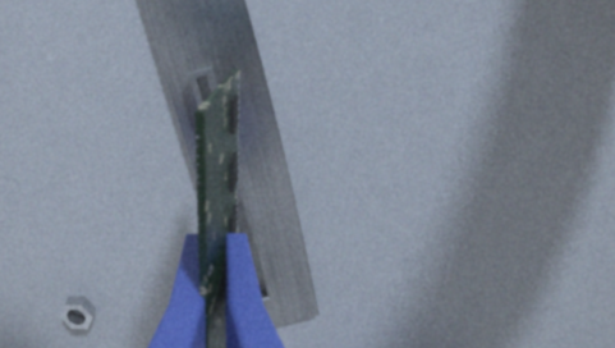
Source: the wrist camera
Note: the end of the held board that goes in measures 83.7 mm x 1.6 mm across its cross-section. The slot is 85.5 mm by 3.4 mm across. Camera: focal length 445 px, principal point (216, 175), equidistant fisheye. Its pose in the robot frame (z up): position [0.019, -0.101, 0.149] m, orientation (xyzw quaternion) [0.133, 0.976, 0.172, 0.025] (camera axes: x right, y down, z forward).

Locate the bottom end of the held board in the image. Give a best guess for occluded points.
(235, 218)

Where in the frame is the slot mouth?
(236, 199)

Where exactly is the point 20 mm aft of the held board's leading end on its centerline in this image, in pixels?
(223, 257)

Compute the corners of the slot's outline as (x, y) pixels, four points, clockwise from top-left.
(196, 80), (206, 77), (268, 297), (259, 299)

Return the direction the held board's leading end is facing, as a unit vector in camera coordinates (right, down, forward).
[0.18, -0.38, 0.91]

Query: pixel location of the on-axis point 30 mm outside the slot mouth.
(240, 242)

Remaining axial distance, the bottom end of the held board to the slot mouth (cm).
2.60 cm

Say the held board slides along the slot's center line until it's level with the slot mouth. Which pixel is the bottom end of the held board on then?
(232, 184)

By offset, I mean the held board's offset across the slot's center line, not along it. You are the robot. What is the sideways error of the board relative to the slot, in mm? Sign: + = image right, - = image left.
-0.9 mm

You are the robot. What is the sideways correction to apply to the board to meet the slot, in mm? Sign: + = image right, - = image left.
+0.9 mm

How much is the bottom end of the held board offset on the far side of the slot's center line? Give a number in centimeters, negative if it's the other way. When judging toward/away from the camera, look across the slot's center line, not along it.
-0.55

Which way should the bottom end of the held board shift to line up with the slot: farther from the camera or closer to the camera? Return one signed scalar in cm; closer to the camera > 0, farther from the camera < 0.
-0.55

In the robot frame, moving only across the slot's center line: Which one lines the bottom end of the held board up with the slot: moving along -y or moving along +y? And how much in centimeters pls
0.56 cm +y

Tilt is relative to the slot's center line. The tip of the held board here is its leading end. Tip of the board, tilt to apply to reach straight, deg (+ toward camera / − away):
-2°

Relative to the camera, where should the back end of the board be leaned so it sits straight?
Toward the camera

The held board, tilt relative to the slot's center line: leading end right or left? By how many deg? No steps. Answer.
10° right

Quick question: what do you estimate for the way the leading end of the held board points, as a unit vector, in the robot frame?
[-0.18, 0.00, -0.98]

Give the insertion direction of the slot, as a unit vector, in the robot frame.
[0.00, 0.00, -1.00]

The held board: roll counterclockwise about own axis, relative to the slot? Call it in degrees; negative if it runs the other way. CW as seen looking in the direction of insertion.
-16
